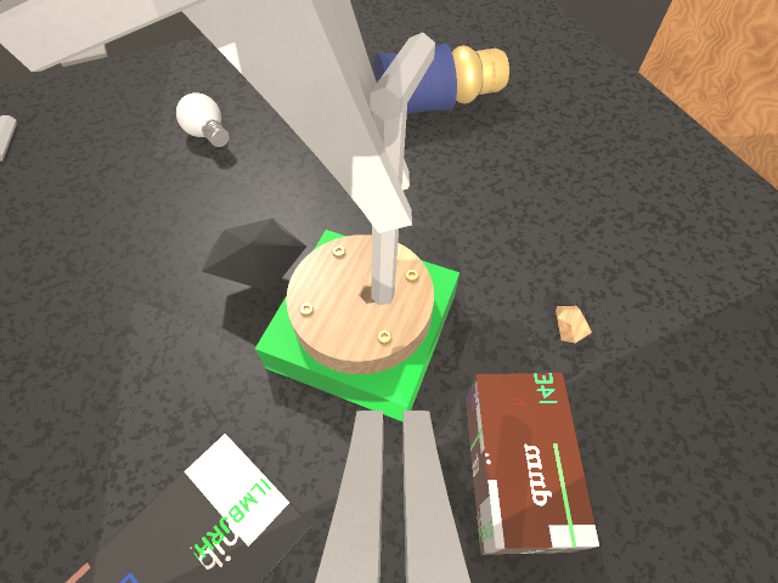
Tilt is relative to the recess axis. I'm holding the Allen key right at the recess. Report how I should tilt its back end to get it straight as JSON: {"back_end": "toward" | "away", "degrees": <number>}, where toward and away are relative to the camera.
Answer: {"back_end": "toward", "degrees": 8}
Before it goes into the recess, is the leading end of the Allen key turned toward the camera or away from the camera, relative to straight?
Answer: toward
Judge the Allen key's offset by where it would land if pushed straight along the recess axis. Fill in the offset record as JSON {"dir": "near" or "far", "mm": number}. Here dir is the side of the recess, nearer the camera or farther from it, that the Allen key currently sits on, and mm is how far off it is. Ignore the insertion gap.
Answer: {"dir": "near", "mm": 14}
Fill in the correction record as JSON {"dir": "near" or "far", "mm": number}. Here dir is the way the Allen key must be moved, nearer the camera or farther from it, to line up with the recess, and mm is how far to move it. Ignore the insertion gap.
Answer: {"dir": "far", "mm": 14}
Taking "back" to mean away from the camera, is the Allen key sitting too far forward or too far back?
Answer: too far forward
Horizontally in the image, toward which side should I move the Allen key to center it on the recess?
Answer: The left.
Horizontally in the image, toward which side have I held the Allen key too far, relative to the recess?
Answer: The right.
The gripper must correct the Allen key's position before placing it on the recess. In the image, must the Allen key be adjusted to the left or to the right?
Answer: To the left
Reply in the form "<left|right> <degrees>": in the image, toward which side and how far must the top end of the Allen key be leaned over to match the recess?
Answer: left 3
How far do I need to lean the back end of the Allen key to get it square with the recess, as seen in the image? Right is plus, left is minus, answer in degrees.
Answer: -3°
